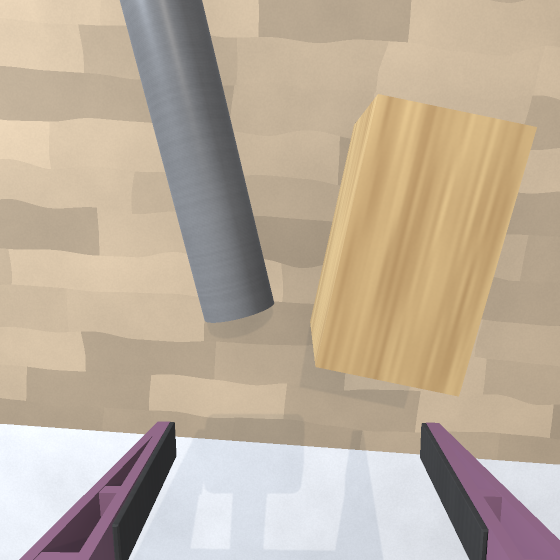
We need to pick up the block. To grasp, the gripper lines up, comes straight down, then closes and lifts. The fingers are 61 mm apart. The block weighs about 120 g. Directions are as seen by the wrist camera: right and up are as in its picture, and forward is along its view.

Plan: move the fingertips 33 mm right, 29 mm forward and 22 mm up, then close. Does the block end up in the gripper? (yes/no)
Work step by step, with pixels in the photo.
Open fingertips: [303, 337] and [500, 337]
Their height above the table: 49 mm
Way in: clear.
The fingers overlap it by 4 mm from their tips.
Width at the pads: 47 mm
Once gripped, the pads press on it about 10° from head-on.
Weight: about 120 g
Center of mass: [400, 244], 28 mm horizontally from the middle of where it's gripped
The pads can hold that.
Answer: yes

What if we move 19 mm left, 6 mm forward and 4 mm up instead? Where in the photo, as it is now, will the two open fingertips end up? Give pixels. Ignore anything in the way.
[108, 415] and [340, 416]

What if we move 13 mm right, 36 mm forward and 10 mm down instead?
[239, 430] and [426, 431]

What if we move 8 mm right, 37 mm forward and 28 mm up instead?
[224, 315] and [409, 314]
